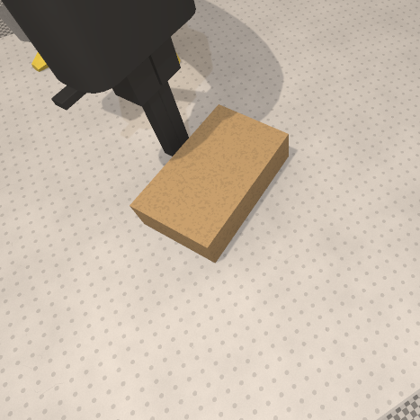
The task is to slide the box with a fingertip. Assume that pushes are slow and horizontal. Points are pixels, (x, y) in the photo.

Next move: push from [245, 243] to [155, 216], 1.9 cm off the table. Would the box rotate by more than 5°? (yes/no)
yes
